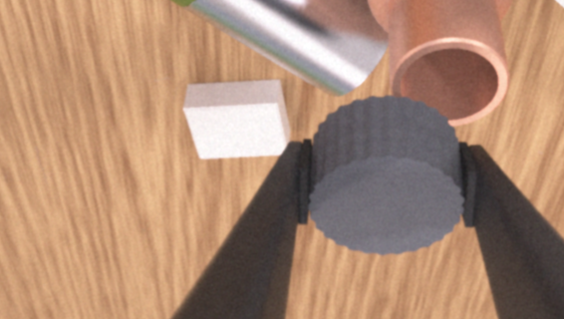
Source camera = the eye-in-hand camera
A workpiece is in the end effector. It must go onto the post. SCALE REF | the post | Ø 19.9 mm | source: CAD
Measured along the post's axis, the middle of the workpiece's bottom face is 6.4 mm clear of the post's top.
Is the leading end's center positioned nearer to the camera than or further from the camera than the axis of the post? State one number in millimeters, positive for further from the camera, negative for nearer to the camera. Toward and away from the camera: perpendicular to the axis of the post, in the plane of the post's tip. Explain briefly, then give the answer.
Leading end at [385, 148], post at [449, 86]
Gap along the axis ≈ 6.4 mm
Pushed straight on, it lands at [384, 121]
Its miss has a component of 31.8 px further from the camera
Scale that way ≈ 4.24 px/mm
Offset = 31.8 / 4.24 = 7.5 mm
Answer: +7.5
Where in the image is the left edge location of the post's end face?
[389, 89]
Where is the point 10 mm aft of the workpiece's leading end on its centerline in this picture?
[385, 194]
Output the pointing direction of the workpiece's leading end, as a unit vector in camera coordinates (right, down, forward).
[0.00, -0.75, 0.66]
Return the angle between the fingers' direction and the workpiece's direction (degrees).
27°
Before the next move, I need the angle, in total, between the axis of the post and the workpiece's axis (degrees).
0°
